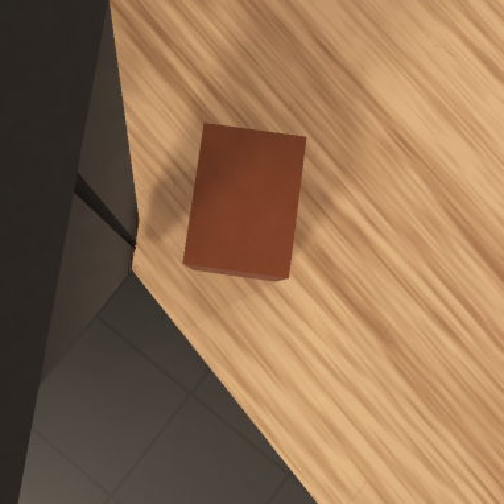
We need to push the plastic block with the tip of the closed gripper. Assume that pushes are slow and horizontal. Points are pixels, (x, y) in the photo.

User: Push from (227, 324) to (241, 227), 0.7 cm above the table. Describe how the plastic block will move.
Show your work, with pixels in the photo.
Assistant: In the photo, it goes mostly up.
The center of mass is at (243, 211). Projected to the push's height, it's at (242, 217).
The push's line passes through the center of mass.
Pushing up, through the center of mass, slides it with almost no turn.
Answer: It slides along with almost no turn.
